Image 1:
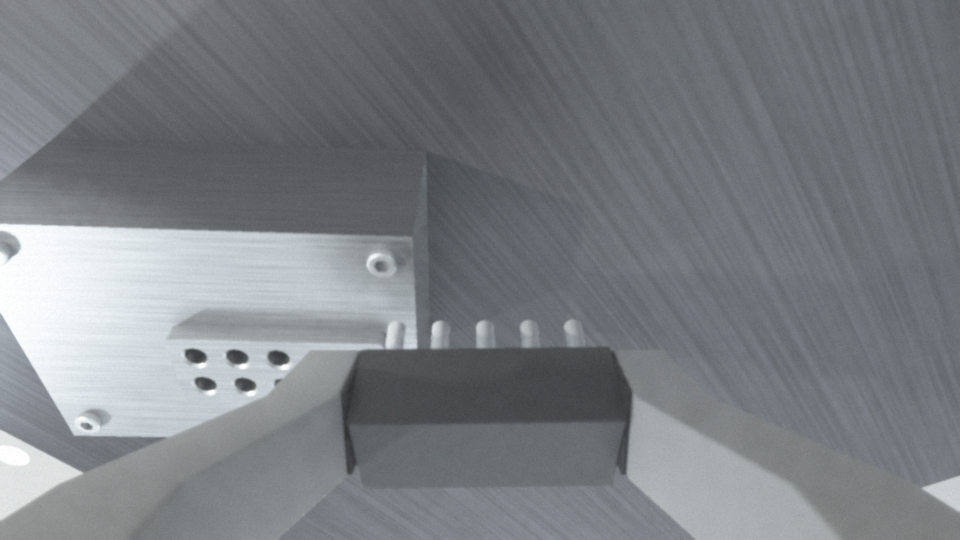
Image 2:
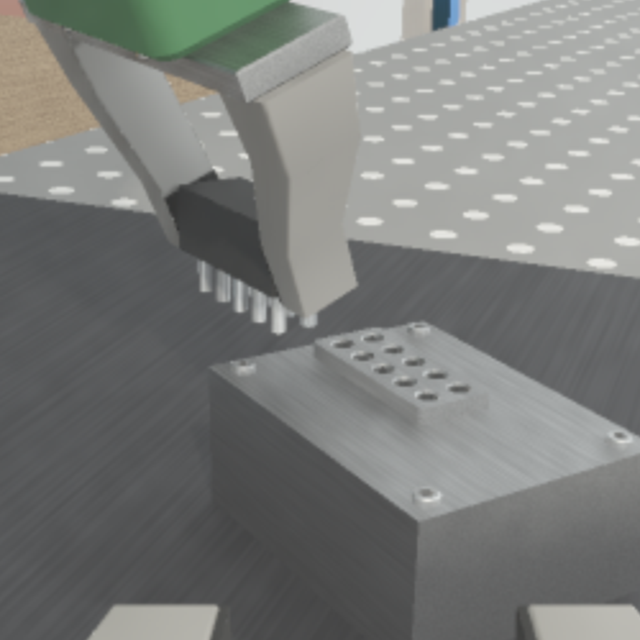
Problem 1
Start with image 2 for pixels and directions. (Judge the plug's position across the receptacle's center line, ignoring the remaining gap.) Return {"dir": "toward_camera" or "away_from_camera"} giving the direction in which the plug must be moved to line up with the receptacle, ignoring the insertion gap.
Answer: {"dir": "toward_camera"}

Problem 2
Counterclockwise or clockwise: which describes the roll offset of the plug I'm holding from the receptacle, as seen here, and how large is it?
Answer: Counterclockwise, 2.4°.

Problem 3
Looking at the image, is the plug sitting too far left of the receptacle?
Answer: Yes

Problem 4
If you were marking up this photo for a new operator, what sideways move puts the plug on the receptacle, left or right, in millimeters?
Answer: Right, 32.0 mm
